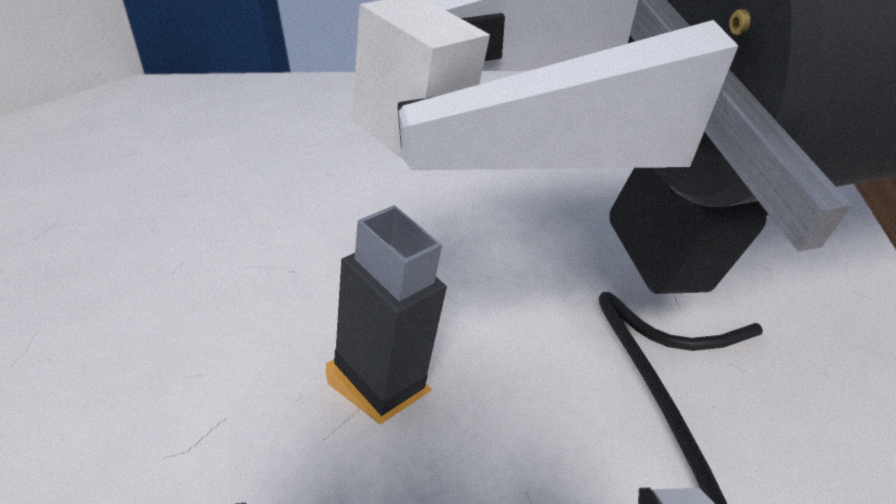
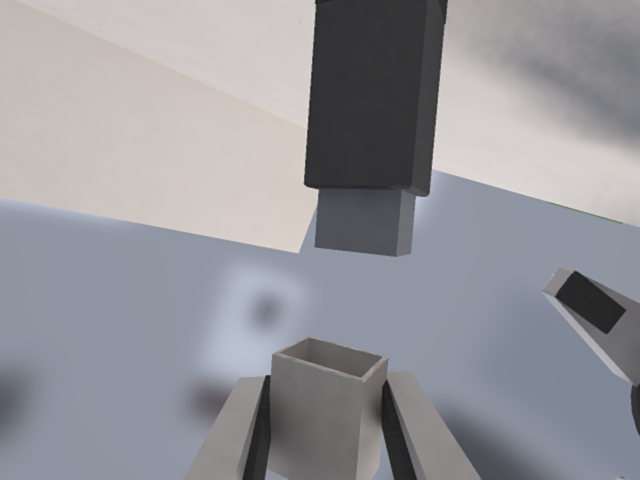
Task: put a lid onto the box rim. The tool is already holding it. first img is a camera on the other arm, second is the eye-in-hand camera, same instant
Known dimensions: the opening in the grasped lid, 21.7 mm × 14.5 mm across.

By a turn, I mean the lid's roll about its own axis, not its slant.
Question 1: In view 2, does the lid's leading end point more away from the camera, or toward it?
Toward
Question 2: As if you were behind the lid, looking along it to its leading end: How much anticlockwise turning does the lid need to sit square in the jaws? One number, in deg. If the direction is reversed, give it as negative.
-29
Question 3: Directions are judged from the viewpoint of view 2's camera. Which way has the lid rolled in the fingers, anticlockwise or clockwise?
Clockwise
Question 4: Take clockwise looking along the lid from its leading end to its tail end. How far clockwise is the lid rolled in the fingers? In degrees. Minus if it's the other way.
29
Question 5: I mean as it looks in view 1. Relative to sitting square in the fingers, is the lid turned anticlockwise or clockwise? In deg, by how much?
Anticlockwise, 29°
